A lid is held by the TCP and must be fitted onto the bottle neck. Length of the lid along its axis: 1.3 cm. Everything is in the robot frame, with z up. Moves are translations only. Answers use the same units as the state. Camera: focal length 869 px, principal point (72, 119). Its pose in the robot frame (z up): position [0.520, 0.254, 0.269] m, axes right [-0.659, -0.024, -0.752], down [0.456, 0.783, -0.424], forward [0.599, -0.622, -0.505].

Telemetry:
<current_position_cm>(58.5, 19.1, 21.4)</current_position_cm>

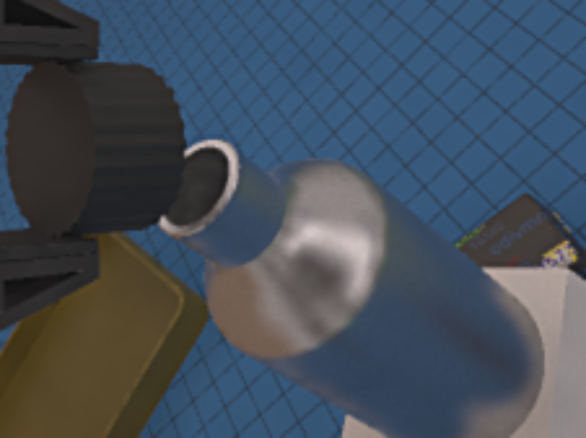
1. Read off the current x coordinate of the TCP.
58.5
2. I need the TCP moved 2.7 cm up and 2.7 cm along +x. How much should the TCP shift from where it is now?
(2.7, 0.0, 2.7)
